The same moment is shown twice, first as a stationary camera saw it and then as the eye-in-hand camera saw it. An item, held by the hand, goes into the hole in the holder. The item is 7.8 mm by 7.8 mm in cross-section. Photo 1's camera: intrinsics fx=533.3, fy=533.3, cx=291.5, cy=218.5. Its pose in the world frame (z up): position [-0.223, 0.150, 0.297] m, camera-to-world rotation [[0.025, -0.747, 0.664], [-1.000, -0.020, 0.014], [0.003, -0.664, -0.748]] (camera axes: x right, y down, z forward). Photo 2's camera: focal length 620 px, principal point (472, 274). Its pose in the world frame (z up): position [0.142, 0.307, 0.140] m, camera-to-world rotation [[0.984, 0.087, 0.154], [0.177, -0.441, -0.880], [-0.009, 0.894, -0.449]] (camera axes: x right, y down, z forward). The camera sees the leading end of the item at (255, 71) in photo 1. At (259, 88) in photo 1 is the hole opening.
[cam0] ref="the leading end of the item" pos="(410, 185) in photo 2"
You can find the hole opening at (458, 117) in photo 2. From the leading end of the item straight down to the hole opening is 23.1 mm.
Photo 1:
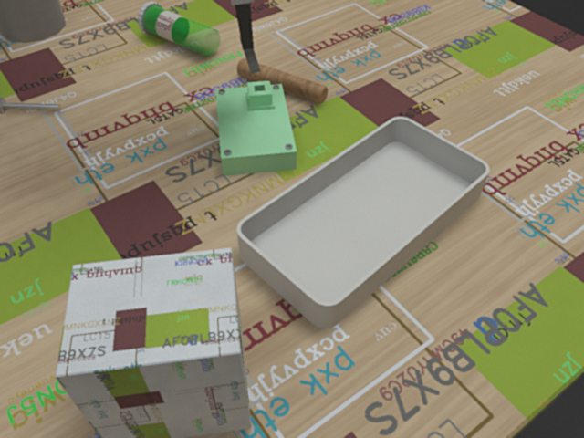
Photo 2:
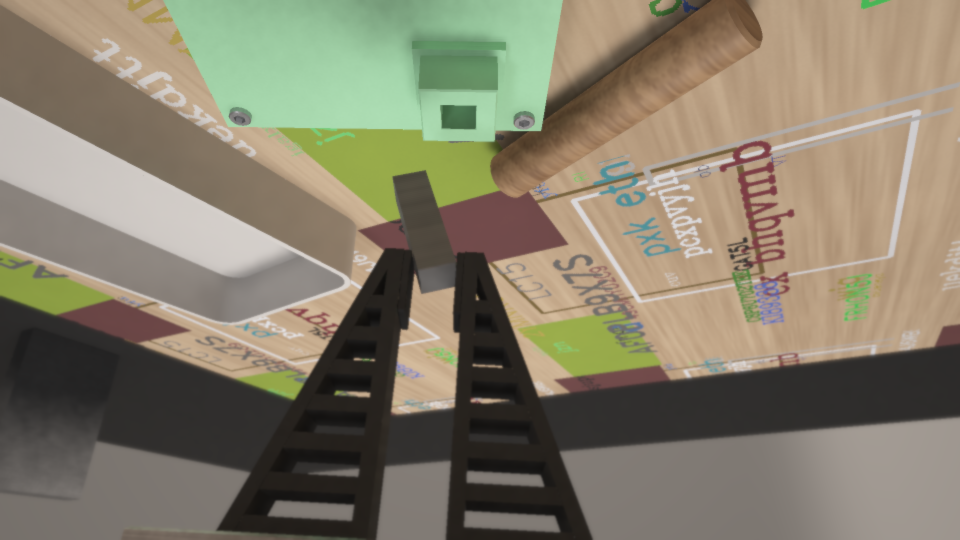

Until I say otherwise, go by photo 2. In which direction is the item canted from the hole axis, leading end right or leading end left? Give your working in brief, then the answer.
Leading end at (410, 185)
20 mm back along its center line: (428, 246)
If it were straight, that would be at (405, 261)
The difference has a component of 22.9 px right
At about 4.67 px/mm, that's 22.9 / 4.67 = 4.9 mm
Its tail end leans asin(4.9 / 20) = 14° that way, so its leading end points left
So: Left
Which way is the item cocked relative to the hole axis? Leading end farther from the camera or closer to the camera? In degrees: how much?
Farther, 15 degrees
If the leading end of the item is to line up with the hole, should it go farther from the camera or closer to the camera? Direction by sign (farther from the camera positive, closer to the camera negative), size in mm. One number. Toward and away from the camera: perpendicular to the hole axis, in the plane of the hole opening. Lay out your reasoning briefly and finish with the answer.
Photo 2: leading end at (410, 185), hole at (458, 117)
Photo 1: leading end at (255, 71), hole at (259, 88)
Let g be the gap along the axis, d the offset away from photo 2's camera, and s the offset to the right in photo 2
s ≈ -10.9 mm
In photo 2 it looks 15.6 mm out along the axis: 0.76 g + 0.65 d + 0.03 s = 15.6
In photo 1 it looks -2.4 mm across the axis (right is positive): 1.0 d = -2.4
Solving: g = 23.0 mm, d = -2.4 mm
So: 2.4
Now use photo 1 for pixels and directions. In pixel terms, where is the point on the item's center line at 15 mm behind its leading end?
(249, 53)
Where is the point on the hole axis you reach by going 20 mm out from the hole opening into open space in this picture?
(258, 67)
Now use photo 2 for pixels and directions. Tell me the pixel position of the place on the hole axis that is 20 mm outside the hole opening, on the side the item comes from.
(456, 182)
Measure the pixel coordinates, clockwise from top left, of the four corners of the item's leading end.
(392, 175), (425, 169), (428, 194), (395, 200)
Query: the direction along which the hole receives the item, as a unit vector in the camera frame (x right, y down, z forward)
[0.01, -0.89, 0.45]
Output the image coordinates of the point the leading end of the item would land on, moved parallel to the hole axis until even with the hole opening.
(415, 108)
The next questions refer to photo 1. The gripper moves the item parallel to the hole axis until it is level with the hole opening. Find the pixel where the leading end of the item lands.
(257, 95)
